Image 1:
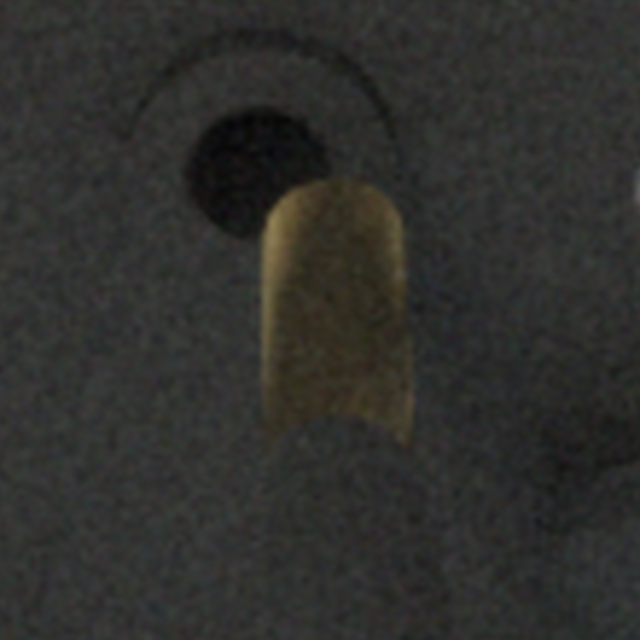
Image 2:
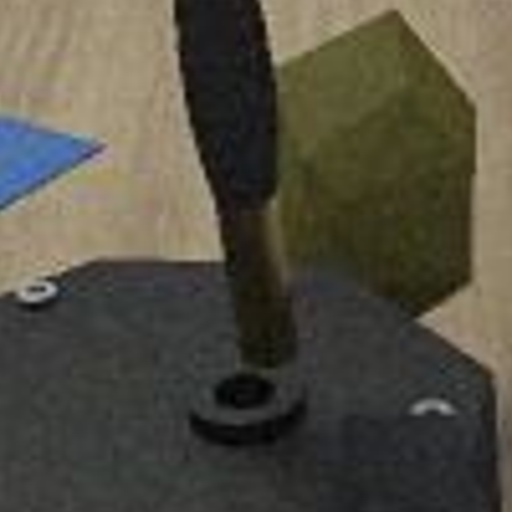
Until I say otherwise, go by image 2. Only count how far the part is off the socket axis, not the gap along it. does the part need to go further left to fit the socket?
yes

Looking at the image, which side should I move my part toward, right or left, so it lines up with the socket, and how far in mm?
Left, 3.1 mm

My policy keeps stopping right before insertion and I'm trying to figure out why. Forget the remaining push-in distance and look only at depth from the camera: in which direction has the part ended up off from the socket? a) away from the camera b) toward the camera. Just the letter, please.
b

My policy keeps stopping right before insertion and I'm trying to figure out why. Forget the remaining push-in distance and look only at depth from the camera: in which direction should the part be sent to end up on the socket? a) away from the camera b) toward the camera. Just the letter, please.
a

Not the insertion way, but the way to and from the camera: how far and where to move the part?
1.6 mm farther from the camera

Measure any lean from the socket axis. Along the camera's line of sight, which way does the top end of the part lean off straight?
Toward the camera

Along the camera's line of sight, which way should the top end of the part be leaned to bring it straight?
Away from the camera

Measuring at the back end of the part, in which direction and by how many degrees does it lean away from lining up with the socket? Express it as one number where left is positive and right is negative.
+2°

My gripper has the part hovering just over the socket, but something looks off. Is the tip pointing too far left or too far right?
Too far right.
